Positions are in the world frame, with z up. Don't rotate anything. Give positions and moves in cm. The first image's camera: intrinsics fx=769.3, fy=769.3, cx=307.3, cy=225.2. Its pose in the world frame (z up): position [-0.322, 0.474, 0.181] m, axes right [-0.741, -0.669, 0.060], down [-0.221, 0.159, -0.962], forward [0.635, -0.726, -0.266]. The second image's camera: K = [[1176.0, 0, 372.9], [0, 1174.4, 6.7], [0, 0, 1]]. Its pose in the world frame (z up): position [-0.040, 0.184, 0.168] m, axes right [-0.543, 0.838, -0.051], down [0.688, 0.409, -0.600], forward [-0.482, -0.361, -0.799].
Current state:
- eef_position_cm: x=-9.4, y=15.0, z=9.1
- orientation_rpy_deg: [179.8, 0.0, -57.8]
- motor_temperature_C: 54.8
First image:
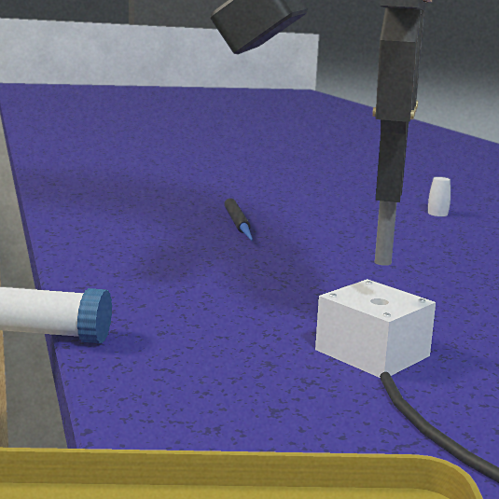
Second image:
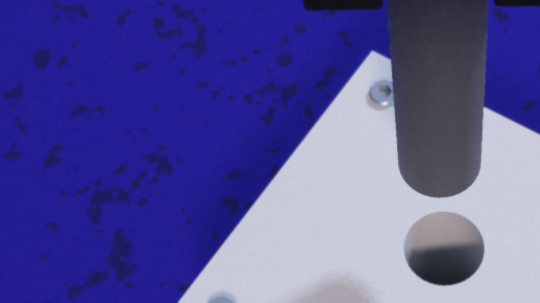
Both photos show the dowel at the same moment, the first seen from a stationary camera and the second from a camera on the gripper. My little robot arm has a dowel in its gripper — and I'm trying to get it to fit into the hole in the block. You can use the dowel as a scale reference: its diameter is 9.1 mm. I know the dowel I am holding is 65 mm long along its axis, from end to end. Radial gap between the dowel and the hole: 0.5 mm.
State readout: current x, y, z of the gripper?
x=-9.4, y=15.0, z=9.1

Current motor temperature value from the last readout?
54.8 C

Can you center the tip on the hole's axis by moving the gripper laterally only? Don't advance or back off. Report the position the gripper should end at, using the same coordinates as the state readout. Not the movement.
x=-9.4, y=15.0, z=9.1

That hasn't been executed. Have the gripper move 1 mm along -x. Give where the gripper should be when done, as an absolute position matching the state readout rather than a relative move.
x=-9.5, y=15.0, z=9.1
